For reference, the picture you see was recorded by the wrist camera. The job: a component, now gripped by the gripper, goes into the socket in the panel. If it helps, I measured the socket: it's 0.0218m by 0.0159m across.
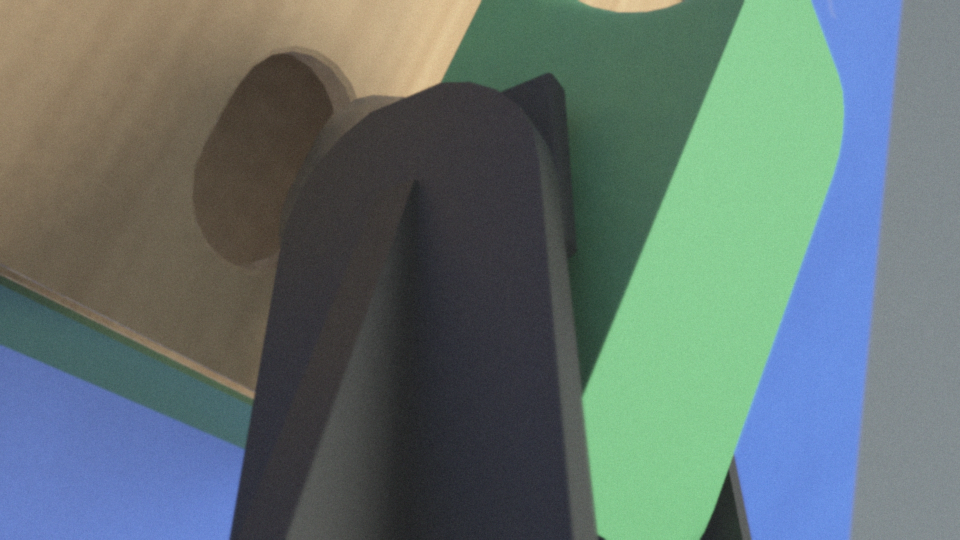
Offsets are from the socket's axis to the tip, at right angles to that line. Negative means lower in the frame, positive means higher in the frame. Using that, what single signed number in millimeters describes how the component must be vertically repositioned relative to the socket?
+2.5 mm
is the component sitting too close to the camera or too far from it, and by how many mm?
too far from the camera, 4.5 mm
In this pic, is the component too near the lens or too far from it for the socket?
Too far
